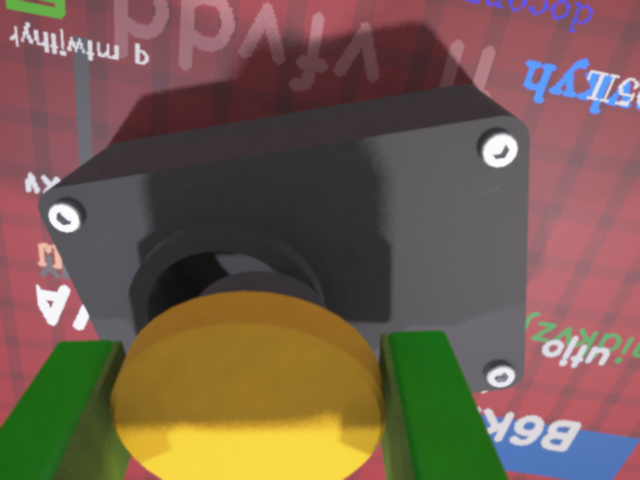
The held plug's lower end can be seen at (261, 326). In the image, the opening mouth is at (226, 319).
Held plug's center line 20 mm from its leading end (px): (251, 412)
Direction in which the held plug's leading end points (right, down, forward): [-0.02, -0.55, 0.84]
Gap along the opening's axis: 3 mm
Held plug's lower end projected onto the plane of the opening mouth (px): (263, 318)
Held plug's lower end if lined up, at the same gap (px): (223, 327)
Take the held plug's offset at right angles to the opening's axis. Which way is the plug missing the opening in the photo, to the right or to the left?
It's missing it to the right.
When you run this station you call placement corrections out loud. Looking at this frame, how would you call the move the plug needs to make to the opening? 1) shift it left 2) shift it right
1
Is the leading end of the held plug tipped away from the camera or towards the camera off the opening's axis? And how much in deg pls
Towards, 5°
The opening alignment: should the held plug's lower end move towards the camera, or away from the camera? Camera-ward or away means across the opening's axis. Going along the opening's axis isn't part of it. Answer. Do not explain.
Away
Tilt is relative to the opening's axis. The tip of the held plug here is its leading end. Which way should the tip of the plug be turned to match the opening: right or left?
Right
